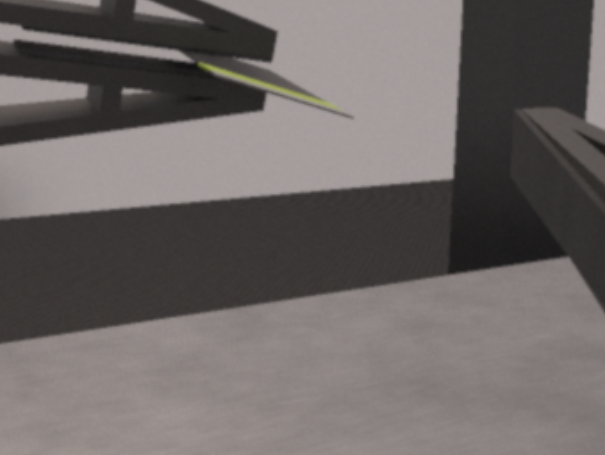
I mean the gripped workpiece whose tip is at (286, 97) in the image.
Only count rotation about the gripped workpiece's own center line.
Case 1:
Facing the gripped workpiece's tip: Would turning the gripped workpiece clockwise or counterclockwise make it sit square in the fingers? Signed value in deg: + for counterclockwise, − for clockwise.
+10
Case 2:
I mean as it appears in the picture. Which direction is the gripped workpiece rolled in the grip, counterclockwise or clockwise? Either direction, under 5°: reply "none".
Clockwise
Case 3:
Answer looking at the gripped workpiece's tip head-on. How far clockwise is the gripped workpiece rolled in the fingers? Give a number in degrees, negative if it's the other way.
+10
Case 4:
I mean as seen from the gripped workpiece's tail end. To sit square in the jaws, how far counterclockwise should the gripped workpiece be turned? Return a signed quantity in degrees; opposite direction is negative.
-10
